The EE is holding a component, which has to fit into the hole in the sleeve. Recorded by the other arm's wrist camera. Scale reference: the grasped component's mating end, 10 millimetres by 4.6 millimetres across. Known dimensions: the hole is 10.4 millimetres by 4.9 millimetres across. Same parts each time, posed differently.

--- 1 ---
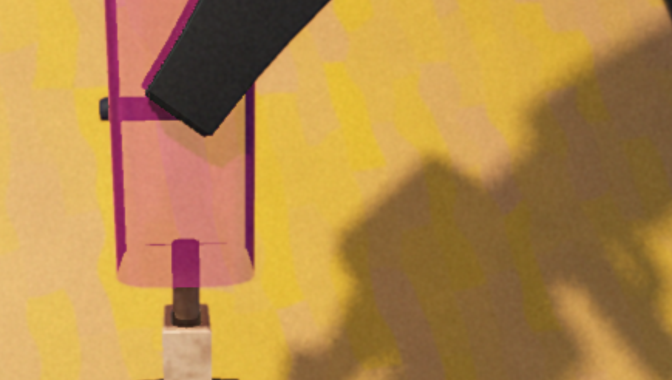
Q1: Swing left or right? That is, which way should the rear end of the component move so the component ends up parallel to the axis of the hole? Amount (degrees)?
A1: 0°

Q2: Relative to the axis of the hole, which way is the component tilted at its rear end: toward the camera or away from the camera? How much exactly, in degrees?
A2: 0°

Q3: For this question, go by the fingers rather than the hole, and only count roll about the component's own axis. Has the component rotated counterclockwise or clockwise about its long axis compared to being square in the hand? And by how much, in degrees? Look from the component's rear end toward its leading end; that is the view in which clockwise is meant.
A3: clockwise, 4°

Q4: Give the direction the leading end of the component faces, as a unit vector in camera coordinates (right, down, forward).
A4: [0.01, 0.96, 0.26]

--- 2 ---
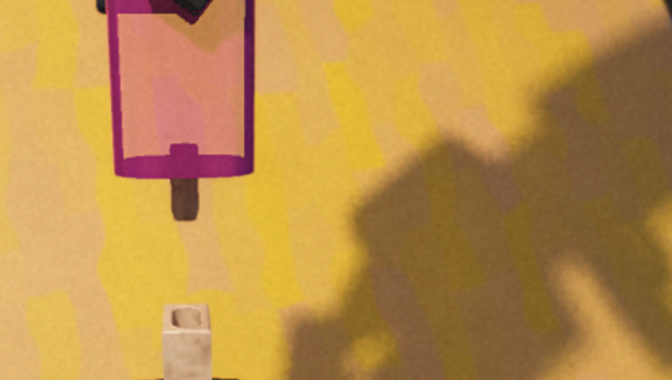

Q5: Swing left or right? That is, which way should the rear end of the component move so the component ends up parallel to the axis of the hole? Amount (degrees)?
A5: 0°

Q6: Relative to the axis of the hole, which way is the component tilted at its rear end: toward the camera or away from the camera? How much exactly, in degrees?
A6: 0°

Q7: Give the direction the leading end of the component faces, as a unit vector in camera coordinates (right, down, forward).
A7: [0.01, 0.96, 0.27]

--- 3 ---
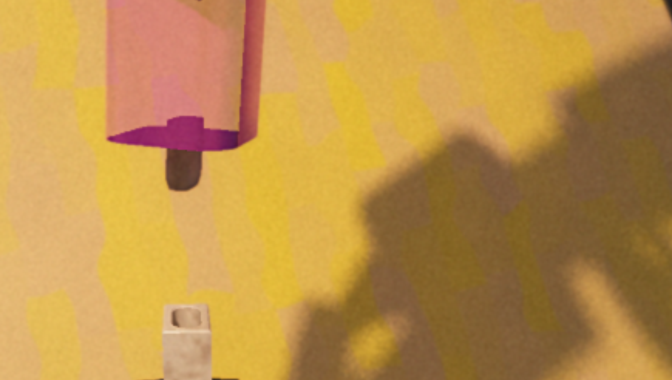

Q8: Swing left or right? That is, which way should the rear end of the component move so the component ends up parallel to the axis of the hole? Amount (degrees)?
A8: left, 3°

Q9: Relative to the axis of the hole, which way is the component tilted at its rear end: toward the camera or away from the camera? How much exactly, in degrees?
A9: toward, 2°

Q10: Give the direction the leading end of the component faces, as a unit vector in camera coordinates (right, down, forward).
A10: [-0.04, 0.95, 0.30]

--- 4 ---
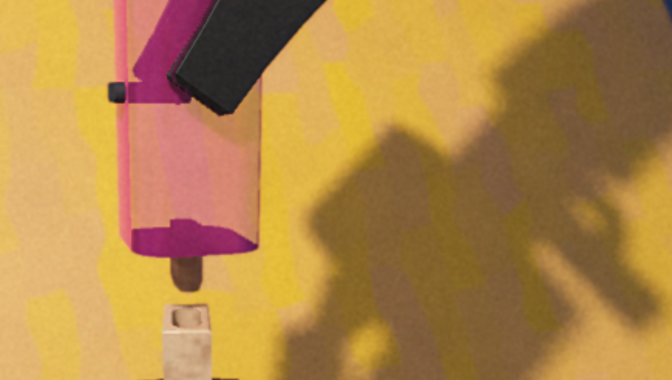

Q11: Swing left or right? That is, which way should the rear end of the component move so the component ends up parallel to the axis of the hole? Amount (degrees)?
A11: left, 1°

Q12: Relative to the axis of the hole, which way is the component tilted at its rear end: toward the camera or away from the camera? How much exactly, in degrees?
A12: away, 3°

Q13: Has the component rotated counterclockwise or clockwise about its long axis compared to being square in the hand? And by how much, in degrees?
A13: 0°

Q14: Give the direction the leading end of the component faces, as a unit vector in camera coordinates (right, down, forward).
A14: [0.00, 0.98, 0.22]

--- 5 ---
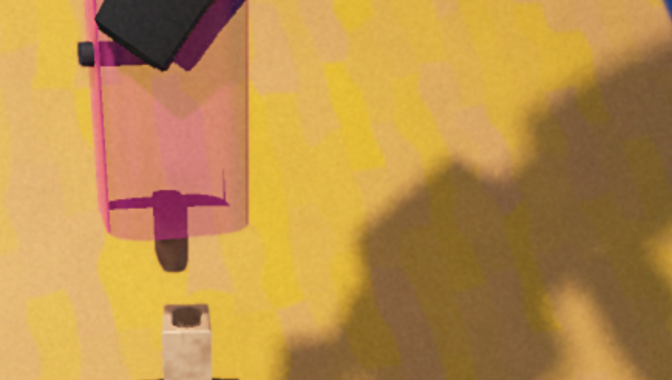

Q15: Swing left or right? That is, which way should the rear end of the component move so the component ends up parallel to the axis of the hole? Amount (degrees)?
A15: right, 1°

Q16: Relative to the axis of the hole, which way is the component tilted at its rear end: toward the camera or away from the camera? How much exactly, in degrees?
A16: toward, 3°

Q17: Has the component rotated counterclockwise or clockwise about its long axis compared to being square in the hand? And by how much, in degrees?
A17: counterclockwise, 18°

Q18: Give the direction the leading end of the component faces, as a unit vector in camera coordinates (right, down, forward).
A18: [0.02, 0.95, 0.31]

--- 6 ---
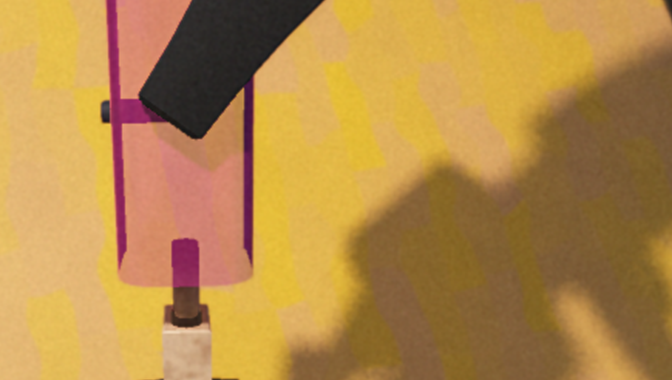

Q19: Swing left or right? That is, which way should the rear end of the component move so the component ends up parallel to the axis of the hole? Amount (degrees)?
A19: 0°

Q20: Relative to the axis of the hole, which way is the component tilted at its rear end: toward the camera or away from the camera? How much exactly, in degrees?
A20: 0°

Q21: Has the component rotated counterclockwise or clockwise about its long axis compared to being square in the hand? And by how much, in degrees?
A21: 0°

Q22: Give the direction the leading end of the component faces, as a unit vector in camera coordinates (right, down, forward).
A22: [0.01, 0.96, 0.27]

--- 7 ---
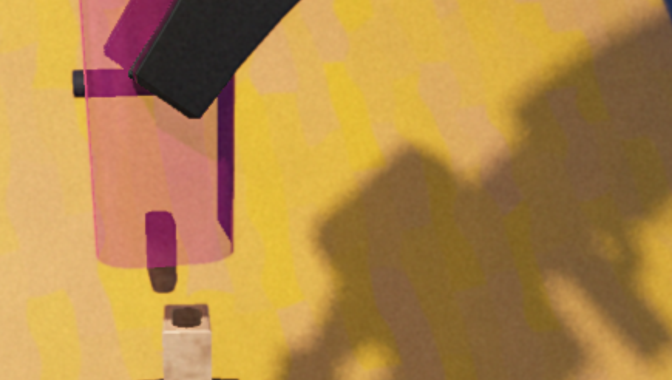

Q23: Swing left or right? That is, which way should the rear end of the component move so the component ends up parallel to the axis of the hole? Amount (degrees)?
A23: 0°

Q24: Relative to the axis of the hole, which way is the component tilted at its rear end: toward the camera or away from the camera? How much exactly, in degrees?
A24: toward, 6°

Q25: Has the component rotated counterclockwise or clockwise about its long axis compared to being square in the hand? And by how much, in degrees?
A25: clockwise, 4°

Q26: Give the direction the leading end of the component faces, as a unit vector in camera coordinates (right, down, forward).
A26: [0.01, 0.93, 0.36]

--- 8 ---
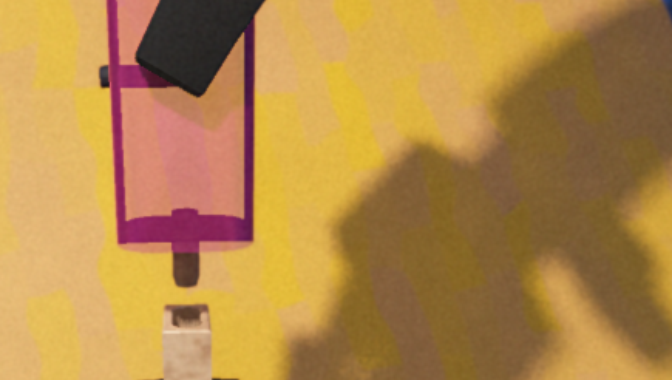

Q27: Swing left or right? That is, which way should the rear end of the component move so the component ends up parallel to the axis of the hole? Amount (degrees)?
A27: 0°

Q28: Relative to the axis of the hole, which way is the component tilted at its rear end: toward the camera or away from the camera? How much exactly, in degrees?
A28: 0°

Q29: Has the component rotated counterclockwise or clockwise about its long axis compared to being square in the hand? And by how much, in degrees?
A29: 0°

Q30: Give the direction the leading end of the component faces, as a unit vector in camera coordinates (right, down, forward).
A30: [0.01, 0.96, 0.27]
